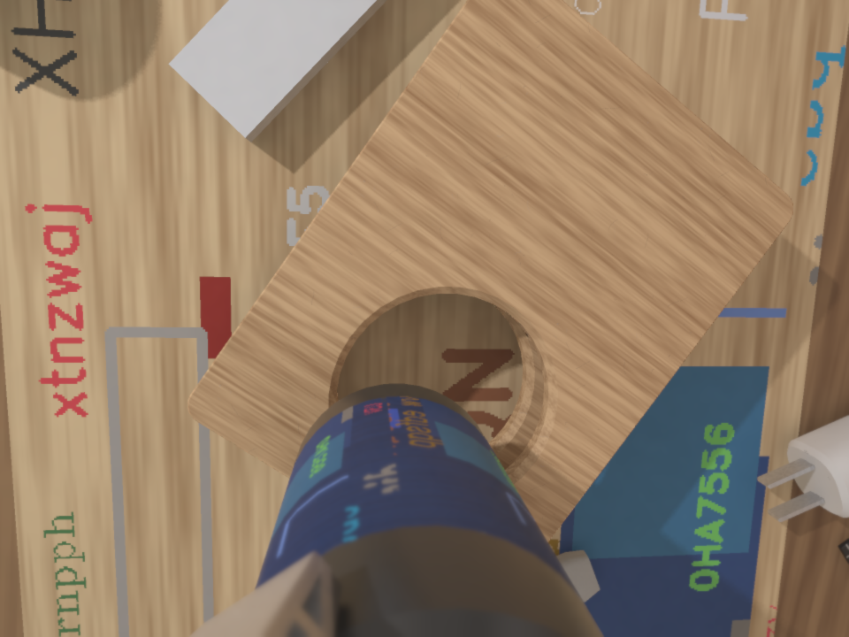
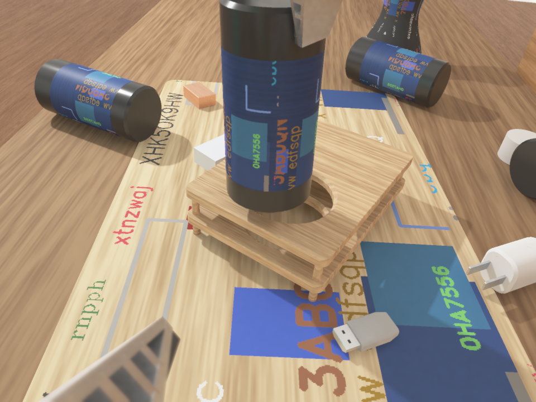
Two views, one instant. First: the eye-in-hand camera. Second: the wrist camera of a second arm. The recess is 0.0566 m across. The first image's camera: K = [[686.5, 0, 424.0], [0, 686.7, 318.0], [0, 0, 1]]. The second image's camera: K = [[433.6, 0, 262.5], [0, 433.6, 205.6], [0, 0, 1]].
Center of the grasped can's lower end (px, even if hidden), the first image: (394, 479)
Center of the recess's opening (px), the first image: (445, 402)
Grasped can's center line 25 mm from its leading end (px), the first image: (399, 521)
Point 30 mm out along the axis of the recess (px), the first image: (467, 441)
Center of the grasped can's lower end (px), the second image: (268, 189)
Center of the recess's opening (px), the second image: (289, 191)
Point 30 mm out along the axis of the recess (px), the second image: (294, 151)
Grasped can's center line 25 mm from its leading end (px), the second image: (269, 152)
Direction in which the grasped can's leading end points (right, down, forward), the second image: [-0.02, 0.80, 0.60]
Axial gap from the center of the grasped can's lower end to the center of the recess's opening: 12 mm
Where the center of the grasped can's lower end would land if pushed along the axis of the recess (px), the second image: (267, 206)
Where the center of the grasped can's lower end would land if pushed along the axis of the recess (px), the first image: (390, 460)
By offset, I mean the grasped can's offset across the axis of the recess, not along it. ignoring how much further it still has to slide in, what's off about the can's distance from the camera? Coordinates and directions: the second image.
it's too close
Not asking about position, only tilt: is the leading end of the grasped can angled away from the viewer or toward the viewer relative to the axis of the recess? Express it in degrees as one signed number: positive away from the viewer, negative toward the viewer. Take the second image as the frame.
-2
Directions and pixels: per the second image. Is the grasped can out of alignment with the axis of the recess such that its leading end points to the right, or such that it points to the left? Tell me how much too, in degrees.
Right, 3°
